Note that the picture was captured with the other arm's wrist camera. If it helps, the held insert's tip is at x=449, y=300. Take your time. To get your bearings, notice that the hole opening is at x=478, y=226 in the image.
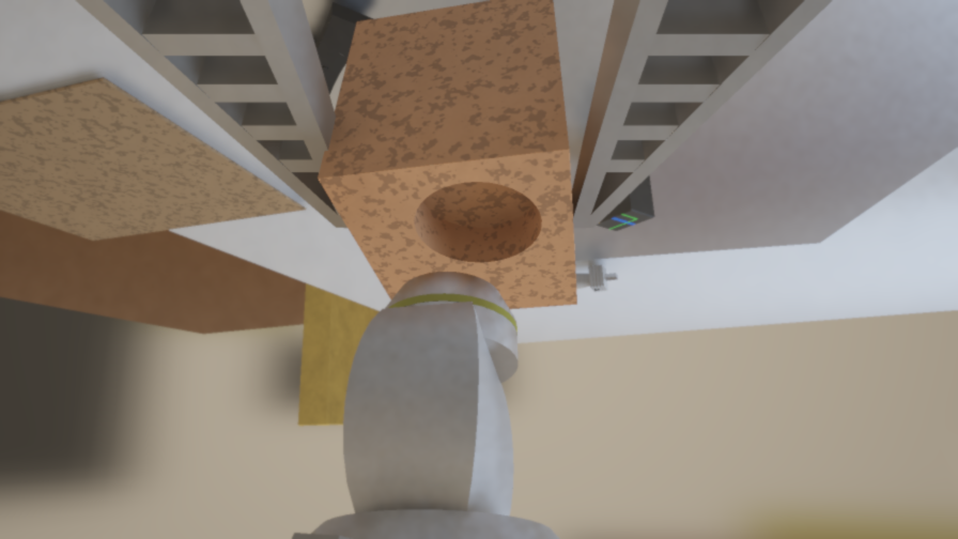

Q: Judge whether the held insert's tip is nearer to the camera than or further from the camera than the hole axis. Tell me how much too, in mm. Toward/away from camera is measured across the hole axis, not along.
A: 3 mm further
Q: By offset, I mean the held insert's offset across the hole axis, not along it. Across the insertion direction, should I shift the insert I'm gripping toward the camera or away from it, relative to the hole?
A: I should shift it toward the camera.
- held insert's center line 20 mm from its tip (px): x=443, y=421
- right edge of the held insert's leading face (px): x=500, y=302
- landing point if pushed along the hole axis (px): x=453, y=234
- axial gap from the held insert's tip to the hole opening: 14 mm
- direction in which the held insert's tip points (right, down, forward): [0.01, -0.82, 0.57]
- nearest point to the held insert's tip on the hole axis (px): x=476, y=292
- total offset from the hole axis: 5 mm
